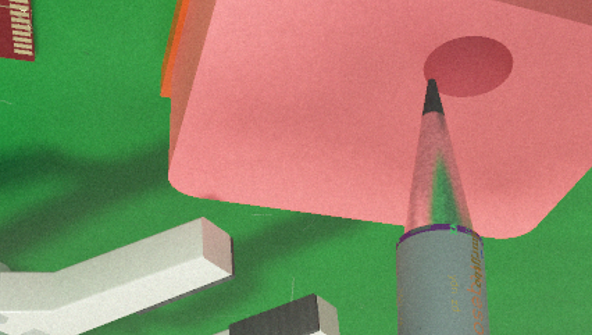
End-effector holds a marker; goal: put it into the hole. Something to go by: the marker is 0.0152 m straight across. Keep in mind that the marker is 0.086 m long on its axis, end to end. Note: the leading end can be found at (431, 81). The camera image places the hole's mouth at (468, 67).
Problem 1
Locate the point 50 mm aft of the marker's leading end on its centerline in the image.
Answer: (443, 316)

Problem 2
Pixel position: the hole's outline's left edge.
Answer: (423, 73)

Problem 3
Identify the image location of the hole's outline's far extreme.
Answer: (471, 96)

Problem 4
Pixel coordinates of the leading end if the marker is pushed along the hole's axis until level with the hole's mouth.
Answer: (430, 73)

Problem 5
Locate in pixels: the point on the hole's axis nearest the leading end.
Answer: (469, 75)
